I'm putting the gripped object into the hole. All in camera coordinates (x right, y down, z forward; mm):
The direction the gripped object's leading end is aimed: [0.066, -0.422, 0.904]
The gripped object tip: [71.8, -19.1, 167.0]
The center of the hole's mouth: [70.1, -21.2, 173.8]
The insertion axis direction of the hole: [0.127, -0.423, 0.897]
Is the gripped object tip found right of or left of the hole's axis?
right

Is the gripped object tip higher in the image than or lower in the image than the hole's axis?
higher

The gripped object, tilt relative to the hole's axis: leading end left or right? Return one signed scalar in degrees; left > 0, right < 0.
4
